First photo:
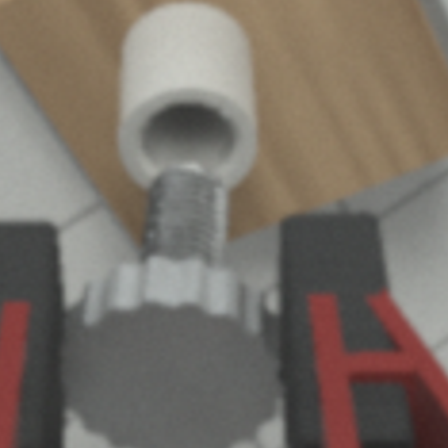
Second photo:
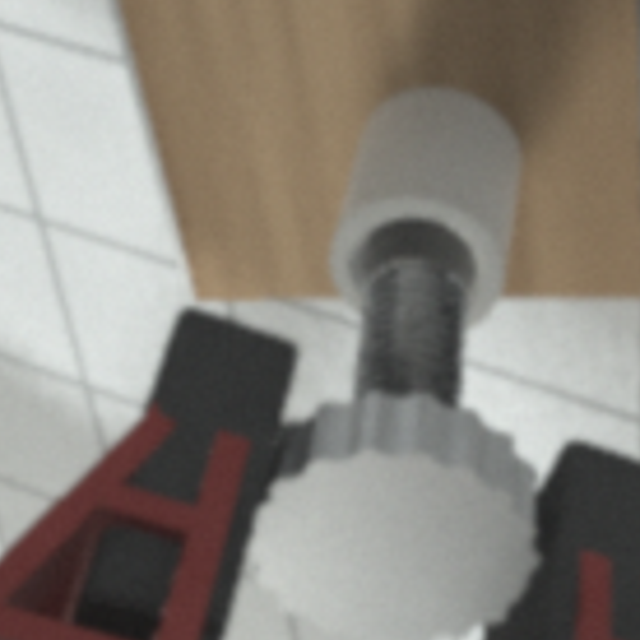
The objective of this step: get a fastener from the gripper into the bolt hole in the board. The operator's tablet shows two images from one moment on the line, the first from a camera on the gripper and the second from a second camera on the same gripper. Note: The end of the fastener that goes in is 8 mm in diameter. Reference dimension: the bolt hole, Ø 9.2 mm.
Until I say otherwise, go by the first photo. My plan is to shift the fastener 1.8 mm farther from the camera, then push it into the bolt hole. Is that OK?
No. That move goes the wrong way. Tilt the fastener's tail end 4° right, pivoting on its tip. Move the fastener 1.8 mm closer to the camera. Then guide it straight in.
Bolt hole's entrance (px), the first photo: (188, 145)
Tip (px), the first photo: (188, 195)
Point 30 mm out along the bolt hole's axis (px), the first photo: (193, 361)
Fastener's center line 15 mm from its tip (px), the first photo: (178, 299)
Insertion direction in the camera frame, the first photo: [-0.01, -0.68, 0.74]
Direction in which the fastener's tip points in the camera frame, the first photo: [0.06, -0.67, 0.74]
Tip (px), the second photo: (416, 298)
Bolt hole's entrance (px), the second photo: (417, 270)
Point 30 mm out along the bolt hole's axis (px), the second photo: (359, 548)
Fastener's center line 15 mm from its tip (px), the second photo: (403, 439)
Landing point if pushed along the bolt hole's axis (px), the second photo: (425, 253)
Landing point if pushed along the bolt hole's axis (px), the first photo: (188, 160)
